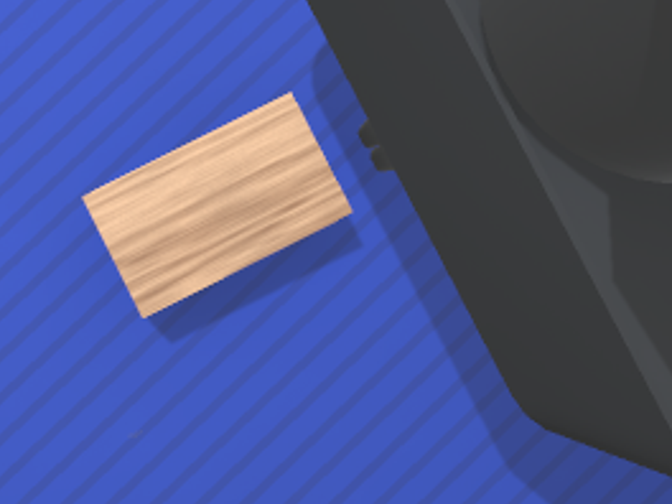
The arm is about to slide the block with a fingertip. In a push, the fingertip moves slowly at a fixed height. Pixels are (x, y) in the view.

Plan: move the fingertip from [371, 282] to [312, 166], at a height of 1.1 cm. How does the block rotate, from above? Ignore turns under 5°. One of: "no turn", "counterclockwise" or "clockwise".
counterclockwise
